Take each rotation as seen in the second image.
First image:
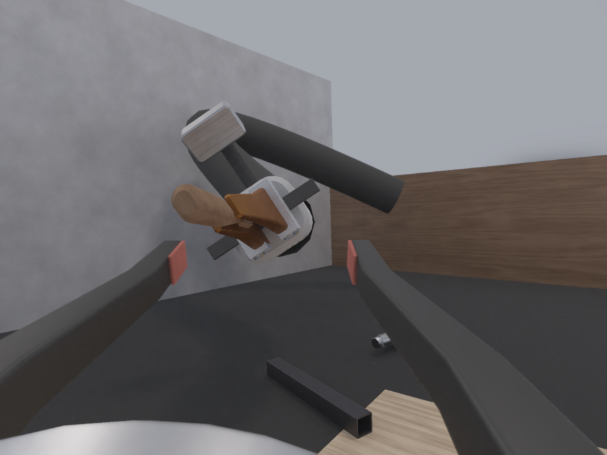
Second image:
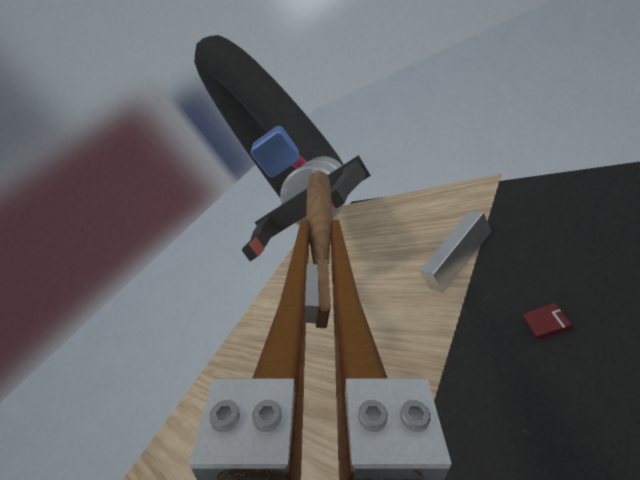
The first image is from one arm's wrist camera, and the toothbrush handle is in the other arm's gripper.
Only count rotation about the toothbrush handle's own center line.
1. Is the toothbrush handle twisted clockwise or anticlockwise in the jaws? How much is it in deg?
clockwise, 6°
